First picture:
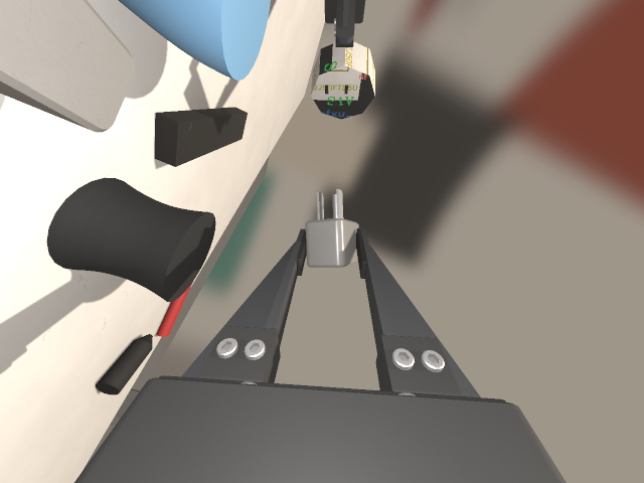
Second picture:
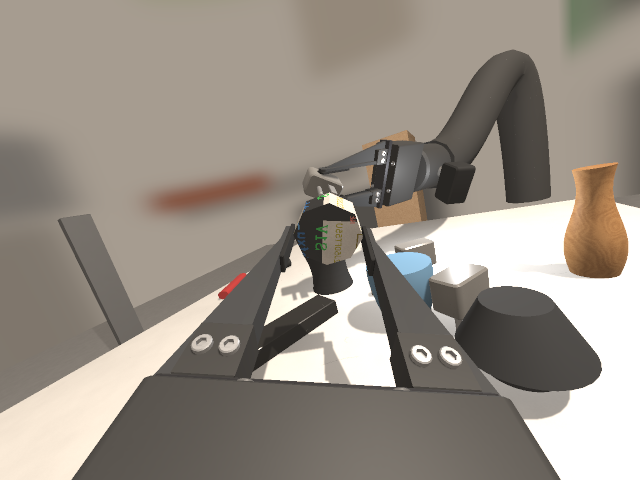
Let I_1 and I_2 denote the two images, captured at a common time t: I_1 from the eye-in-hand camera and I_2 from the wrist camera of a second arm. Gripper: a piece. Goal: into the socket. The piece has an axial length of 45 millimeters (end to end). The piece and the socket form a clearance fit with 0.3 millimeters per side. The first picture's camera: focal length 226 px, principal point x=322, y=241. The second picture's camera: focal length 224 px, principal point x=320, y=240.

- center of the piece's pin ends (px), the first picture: x=332, y=192
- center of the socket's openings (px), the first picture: x=336, y=96
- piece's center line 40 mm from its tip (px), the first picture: x=335, y=256
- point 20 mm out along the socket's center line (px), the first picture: x=335, y=122
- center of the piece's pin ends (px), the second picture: x=326, y=197
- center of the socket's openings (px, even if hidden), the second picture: x=328, y=228
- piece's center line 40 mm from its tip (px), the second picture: x=321, y=182
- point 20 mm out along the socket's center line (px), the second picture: x=328, y=217
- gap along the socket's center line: 67.7 mm
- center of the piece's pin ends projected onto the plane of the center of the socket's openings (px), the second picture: x=324, y=228
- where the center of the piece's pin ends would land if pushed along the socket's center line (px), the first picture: x=336, y=99
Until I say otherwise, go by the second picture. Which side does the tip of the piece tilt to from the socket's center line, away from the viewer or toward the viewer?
away
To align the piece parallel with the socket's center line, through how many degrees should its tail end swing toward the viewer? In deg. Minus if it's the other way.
-4
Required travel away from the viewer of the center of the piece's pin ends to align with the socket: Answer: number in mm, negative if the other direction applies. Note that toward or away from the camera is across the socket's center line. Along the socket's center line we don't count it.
0.1
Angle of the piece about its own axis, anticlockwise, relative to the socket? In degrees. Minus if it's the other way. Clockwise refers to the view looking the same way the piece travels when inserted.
22
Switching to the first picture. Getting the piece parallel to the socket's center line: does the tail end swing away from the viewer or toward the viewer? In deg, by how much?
toward, 10°
